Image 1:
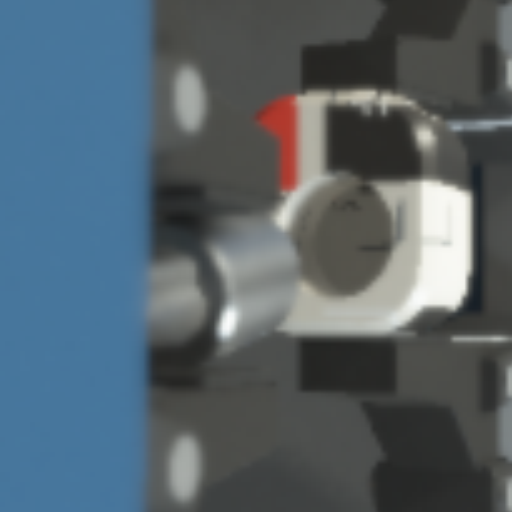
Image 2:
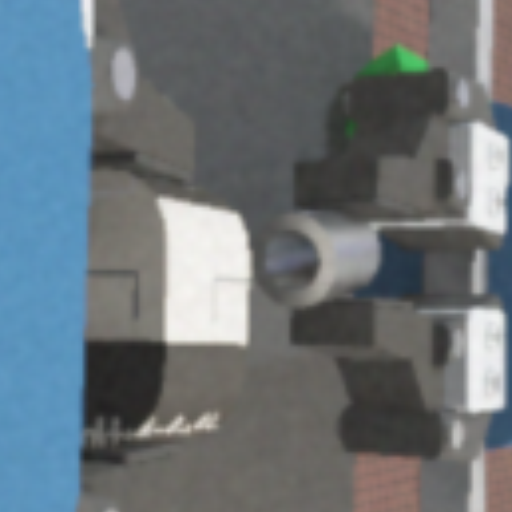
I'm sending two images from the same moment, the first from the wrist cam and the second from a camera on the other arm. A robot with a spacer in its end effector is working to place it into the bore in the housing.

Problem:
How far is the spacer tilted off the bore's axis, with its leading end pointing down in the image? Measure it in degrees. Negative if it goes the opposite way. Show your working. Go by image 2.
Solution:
Leading end at (292, 260)
10 mm back along its center line: (323, 254)
If it were straight, that would be at (325, 265)
The difference has a component of 11.2 px up in the image
At about 6.68 px/mm, that's 11.2 / 6.68 = 1.7 mm
Its tail end leans asin(1.7 / 10) = 10° that way, so its leading end points down in the image
Answer: 10

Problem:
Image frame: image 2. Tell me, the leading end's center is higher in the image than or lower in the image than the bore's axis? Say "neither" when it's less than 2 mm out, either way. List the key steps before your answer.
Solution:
Leading end at (292, 260), bore at (166, 288)
Gap along the axis ≈ 29.9 mm
Pushed straight in, it lands at (171, 242)
Its miss has a component of 46.4 px up in the image
Scale that way ≈ 8.43 px/mm
Offset = 46.4 / 8.43 = 5.5 mm
Answer: Higher
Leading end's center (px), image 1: (235, 272)
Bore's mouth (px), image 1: (334, 236)
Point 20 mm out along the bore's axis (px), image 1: (269, 224)
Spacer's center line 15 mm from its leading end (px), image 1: (164, 295)
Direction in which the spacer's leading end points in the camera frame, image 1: [0.35, -0.11, 0.93]
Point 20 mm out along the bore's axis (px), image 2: (252, 296)
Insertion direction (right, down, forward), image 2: [-0.51, -0.05, -0.86]
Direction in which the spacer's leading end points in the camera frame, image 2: [-0.50, 0.12, -0.86]
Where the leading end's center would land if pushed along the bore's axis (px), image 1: (338, 282)

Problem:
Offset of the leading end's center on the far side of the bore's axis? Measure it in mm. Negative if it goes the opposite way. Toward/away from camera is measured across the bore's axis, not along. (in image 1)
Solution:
-1.3

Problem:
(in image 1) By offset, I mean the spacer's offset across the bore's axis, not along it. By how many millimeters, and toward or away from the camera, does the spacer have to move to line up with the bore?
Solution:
1.3 mm away from the camera.
